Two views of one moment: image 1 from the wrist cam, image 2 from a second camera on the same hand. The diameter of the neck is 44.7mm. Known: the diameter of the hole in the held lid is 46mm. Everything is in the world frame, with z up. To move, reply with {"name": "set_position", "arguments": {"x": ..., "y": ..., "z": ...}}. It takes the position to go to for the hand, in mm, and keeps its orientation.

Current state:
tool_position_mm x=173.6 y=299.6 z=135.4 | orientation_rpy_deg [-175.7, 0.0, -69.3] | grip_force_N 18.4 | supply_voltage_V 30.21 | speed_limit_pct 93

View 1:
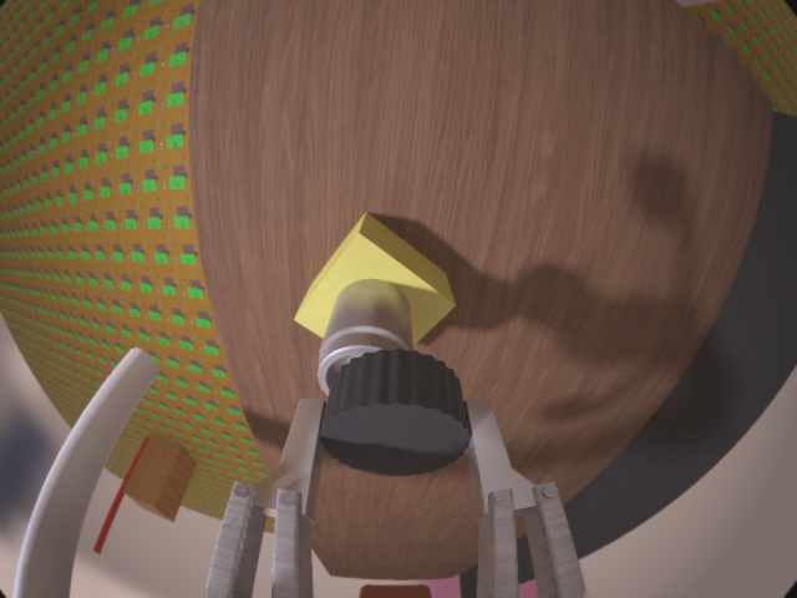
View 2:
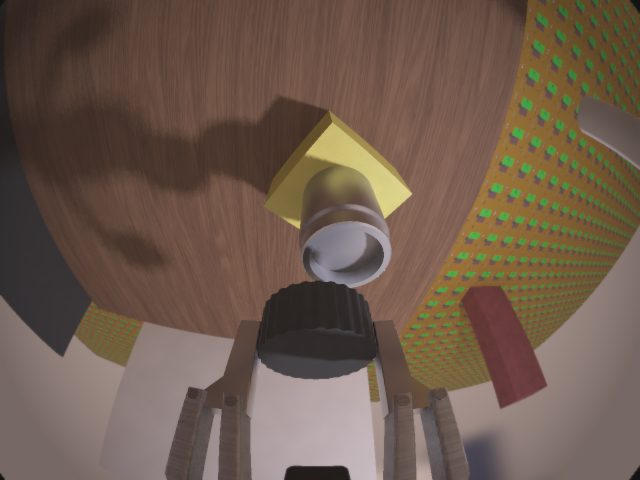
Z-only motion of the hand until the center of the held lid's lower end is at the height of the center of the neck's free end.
{"name": "set_position", "arguments": {"x": 173.6, "y": 299.6, "z": 113.4}}
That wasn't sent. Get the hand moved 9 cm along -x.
{"name": "set_position", "arguments": {"x": 83.6, "y": 299.6, "z": 135.4}}
